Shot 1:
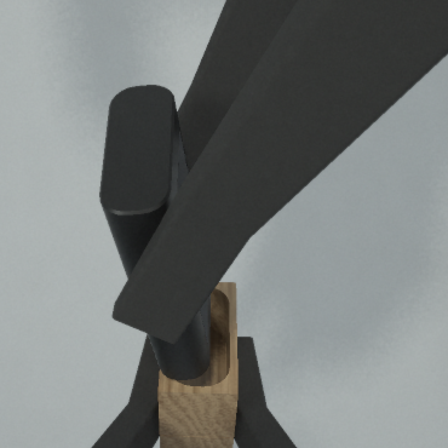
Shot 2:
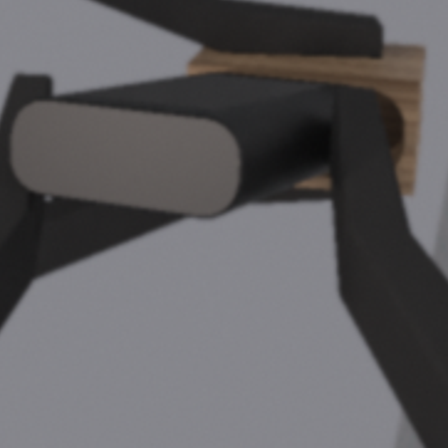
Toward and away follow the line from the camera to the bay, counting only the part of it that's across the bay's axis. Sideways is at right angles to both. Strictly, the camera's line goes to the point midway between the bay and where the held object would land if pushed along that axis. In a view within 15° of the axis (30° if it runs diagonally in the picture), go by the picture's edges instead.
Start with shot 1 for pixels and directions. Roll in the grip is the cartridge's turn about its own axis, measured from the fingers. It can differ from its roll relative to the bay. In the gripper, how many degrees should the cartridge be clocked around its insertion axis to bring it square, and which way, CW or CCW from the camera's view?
2° CCW
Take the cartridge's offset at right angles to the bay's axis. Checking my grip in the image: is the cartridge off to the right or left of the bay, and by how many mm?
Left, 2.8 mm
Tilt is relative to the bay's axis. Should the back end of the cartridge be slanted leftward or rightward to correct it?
It should be slanted rightward.
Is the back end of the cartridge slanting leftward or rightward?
It slants leftward.
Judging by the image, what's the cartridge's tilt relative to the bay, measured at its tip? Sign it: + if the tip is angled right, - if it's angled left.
8°
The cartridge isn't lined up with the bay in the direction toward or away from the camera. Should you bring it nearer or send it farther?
Farther
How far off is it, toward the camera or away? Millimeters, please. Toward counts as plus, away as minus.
+1.9 mm
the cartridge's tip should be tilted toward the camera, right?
yes
